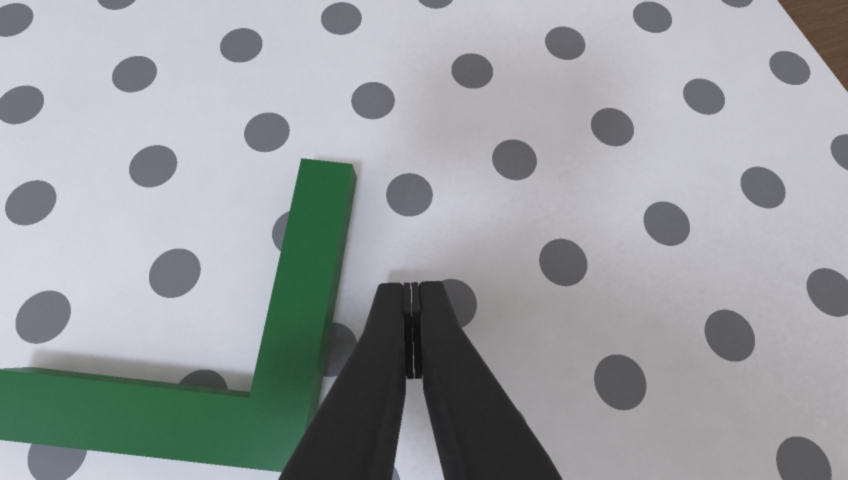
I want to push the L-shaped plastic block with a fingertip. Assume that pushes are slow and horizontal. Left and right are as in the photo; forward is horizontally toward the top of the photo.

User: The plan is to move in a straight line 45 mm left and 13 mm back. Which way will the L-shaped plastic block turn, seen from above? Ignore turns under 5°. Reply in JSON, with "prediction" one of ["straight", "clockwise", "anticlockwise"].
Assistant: {"prediction": "straight"}
